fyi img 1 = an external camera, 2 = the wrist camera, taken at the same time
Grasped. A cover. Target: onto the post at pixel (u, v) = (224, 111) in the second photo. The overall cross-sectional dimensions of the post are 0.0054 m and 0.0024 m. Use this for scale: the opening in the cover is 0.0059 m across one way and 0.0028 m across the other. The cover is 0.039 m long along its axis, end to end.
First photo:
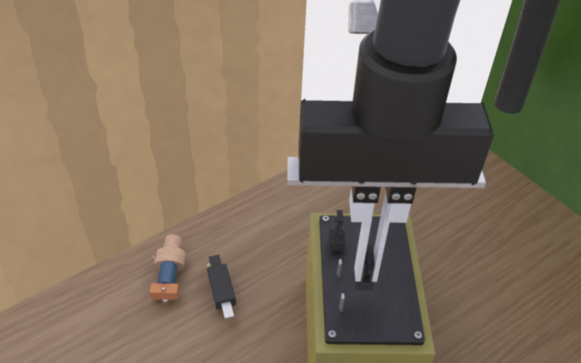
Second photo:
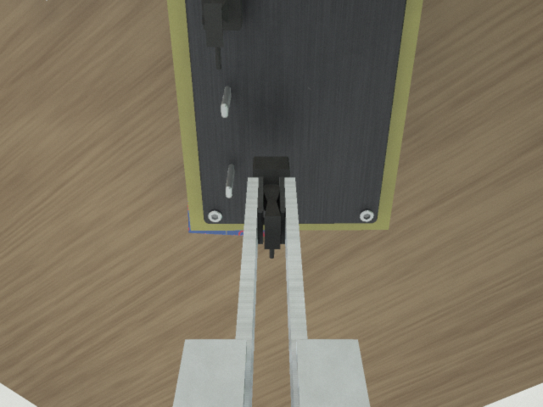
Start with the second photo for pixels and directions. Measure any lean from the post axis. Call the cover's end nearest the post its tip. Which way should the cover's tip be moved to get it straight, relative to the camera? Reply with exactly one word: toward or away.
toward

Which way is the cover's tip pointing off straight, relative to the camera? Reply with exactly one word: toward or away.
away

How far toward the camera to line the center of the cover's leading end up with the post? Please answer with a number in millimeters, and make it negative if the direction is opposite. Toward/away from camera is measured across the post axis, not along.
22.6

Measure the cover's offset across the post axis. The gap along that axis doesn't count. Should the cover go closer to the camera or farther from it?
Closer

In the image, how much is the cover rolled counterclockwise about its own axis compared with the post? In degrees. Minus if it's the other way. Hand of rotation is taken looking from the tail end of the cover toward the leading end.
0
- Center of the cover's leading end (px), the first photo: (363, 282)
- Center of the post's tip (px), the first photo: (340, 261)
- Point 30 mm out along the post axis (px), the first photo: (343, 238)
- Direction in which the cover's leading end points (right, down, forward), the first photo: [-0.04, 0.72, 0.69]
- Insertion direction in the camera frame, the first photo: [-0.03, 0.70, 0.71]
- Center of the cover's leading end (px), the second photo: (270, 175)
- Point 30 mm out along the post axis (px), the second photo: (217, 148)
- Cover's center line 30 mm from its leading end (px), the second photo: (272, 217)
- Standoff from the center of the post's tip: 4.1 mm
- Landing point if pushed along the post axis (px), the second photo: (270, 170)
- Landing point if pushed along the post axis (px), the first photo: (362, 285)
